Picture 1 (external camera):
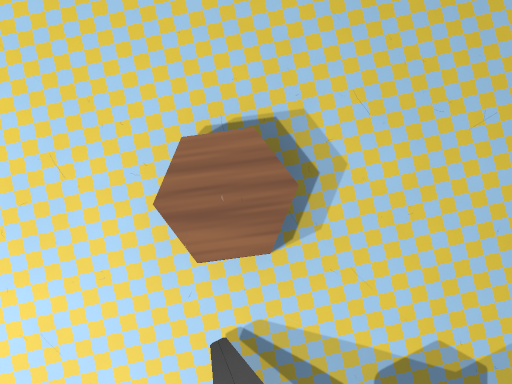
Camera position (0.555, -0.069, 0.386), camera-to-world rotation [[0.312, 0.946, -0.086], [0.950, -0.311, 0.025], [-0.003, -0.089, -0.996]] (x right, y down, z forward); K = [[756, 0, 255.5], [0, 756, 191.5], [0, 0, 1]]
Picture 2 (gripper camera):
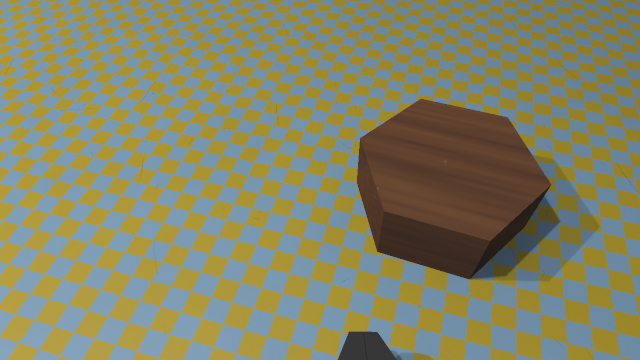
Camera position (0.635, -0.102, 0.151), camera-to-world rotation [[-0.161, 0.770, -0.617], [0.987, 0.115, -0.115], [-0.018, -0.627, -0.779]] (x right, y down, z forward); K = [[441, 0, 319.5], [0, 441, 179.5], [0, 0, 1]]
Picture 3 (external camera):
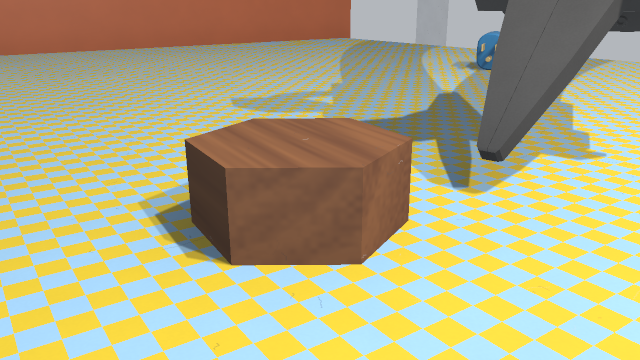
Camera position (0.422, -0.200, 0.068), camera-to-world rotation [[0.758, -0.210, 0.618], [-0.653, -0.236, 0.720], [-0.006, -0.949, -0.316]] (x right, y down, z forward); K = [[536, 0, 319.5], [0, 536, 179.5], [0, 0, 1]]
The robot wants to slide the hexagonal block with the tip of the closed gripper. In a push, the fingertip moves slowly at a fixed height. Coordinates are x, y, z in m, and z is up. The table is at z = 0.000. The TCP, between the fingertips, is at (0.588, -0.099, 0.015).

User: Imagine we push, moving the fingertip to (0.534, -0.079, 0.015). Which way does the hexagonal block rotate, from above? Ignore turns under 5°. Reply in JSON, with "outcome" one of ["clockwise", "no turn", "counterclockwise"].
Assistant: {"outcome": "no turn"}

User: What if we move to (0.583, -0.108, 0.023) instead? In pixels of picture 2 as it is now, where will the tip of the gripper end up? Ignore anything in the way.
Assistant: (335, 309)
